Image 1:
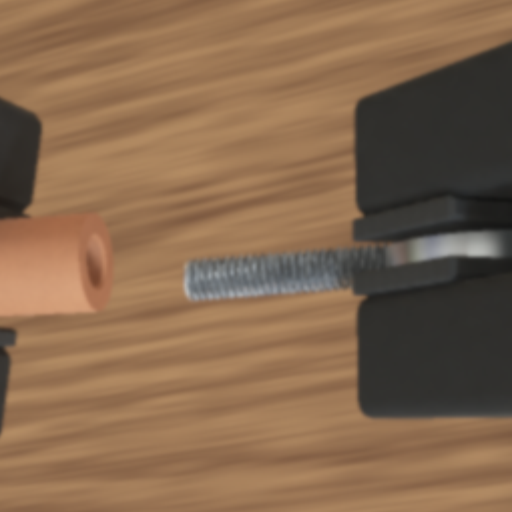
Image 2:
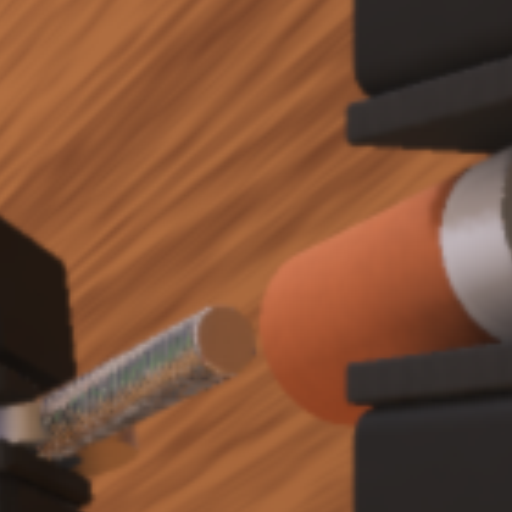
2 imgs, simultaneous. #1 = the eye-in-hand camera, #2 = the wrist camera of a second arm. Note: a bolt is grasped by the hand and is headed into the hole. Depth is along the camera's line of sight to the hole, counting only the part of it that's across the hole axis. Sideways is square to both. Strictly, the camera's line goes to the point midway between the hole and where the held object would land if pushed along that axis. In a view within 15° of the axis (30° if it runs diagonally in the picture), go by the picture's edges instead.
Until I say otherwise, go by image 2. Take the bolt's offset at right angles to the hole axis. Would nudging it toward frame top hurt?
Yes

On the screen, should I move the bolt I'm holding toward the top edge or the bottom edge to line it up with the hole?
bottom
